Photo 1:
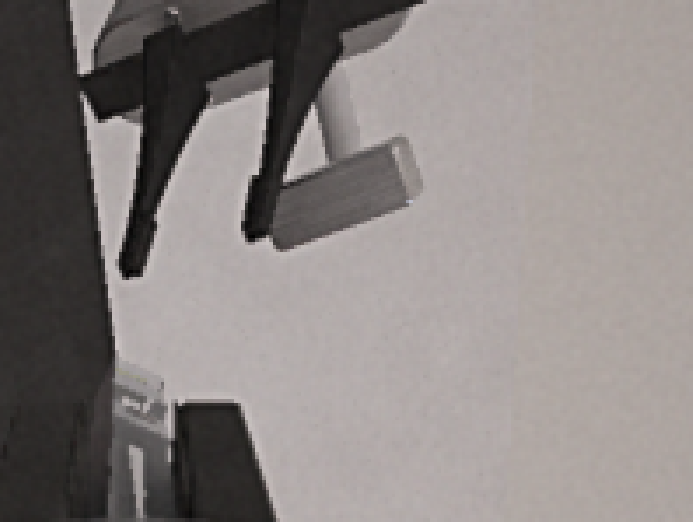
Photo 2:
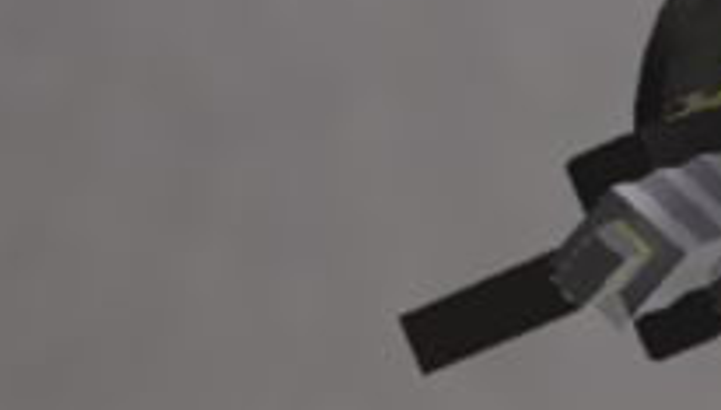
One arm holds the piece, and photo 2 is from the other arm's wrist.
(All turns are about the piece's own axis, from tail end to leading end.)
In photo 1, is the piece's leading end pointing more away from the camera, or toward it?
Away
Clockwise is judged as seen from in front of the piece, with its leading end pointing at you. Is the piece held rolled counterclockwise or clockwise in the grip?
Counterclockwise
